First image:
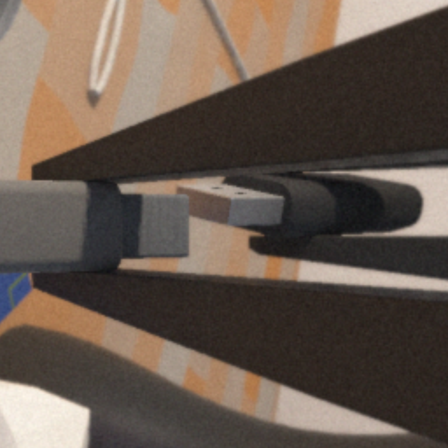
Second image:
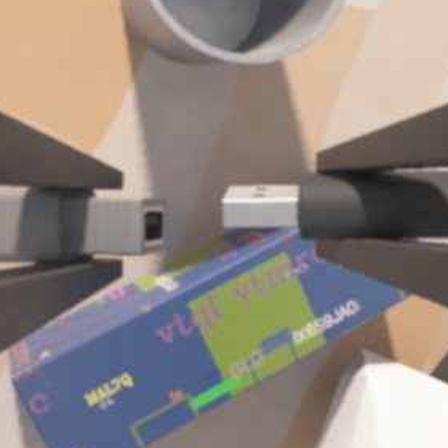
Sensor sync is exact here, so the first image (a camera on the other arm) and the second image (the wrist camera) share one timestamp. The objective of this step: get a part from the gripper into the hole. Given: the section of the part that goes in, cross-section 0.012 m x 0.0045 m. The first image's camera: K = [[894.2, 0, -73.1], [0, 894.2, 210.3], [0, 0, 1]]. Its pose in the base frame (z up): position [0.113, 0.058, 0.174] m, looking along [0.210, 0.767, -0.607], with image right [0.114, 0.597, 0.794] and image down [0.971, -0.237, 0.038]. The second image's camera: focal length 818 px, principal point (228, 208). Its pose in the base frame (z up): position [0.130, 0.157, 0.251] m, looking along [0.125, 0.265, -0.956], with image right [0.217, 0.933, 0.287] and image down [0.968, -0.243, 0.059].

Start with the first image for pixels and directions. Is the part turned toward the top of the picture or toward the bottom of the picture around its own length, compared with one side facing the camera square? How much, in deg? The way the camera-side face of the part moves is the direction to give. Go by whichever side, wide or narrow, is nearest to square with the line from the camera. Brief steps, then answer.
Across its tip, its midline runs from (199, 218) to (203, 190)
Square to the camera, that would run from (201, 219) to (201, 190)
So it's rolled about 11° toward the bottom of the picture
Answer: Down, 11°
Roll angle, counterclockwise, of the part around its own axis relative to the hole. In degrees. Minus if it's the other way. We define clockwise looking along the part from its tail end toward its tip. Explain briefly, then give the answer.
Across its tip, its midline runs from (199, 218) to (203, 190)
Matched to the hole, that would run from (201, 219) to (201, 190)
So it's rolled about 12° counterclockwise
Answer: +12
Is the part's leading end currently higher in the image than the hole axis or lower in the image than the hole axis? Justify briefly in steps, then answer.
Tip at (201, 204), hole at (150, 226)
Gap along the axis ≈ 11.7 mm
Pushed straight in, it lands at (143, 204)
Its miss has a component of 22.0 px toward the top of the picture
Scale that way ≈ 6.59 px/mm
Offset = 22.0 / 6.59 = 3.3 mm
Answer: Higher
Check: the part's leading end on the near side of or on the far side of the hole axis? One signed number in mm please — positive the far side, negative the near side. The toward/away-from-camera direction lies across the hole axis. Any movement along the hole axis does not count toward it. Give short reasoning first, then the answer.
The first image: tip at (201, 204), hole at (150, 226)
The second image: tip at (226, 206), hole at (154, 225)
Let g be the gap along the axis, d the offset away from the first image's camera, and s the offset downward in the first image
s ≈ -3.3 mm
In the first image it looks 7.9 mm out along the axis: 0.76 g - 0.65 d - 0.01 s = 7.9
In the second image it looks 11.7 mm out along the axis: 0.97 g + 0.25 d + 0.01 s = 11.7
Solving: g = 11.7 mm, d = 1.6 mm
Answer: +1.6
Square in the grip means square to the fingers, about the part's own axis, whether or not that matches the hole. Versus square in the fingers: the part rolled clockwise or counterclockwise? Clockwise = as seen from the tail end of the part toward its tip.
Counterclockwise
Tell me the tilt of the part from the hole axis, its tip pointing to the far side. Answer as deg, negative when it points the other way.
-3
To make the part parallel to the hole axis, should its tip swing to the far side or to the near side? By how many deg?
Far side, 3°
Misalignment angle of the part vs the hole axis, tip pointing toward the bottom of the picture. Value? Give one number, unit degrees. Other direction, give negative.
+1
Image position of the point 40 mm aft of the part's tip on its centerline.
(359, 202)
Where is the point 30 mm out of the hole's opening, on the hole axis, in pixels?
(291, 225)
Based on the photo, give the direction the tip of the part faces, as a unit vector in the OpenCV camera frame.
[-0.87, 0.01, -0.50]
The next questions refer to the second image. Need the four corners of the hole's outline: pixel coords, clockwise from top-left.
(144, 211), (163, 210), (163, 239), (144, 242)
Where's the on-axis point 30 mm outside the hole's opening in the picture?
(337, 228)
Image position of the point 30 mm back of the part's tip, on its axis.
(411, 203)
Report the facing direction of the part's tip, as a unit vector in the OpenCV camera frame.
[-0.99, 0.01, 0.11]
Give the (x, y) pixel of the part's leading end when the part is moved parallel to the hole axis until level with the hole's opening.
(156, 205)
